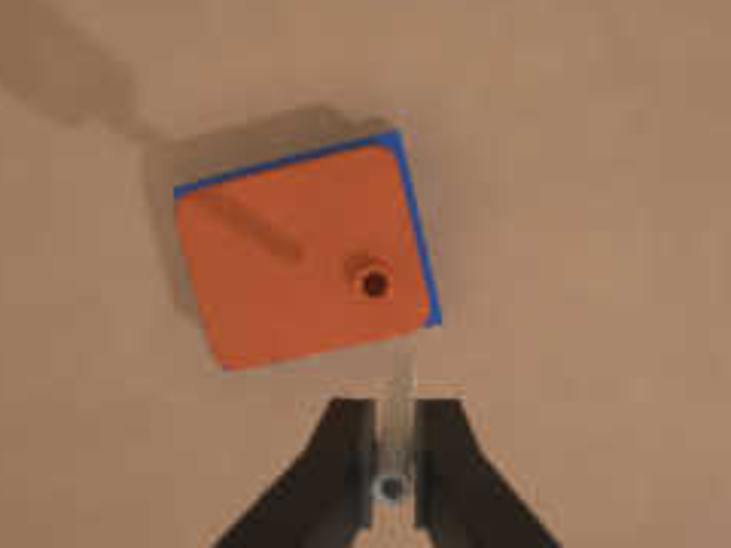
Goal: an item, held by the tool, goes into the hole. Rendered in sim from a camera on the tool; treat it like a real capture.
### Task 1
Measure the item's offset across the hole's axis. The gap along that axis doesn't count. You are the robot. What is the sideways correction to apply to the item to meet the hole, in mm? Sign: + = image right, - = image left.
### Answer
-9.4 mm
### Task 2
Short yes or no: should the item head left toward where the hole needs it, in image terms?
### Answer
Yes
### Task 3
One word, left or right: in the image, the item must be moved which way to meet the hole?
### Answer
left
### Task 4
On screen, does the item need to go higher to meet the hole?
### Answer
Yes
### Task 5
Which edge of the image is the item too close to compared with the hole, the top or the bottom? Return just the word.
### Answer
bottom
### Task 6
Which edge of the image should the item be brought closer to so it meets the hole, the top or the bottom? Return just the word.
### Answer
top
